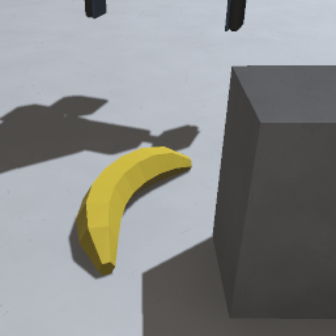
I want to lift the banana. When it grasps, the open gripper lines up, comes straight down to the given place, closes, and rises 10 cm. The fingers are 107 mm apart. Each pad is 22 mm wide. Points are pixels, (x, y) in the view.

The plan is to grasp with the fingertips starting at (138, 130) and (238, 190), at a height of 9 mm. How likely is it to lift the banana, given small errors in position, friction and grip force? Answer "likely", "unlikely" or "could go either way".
could go either way
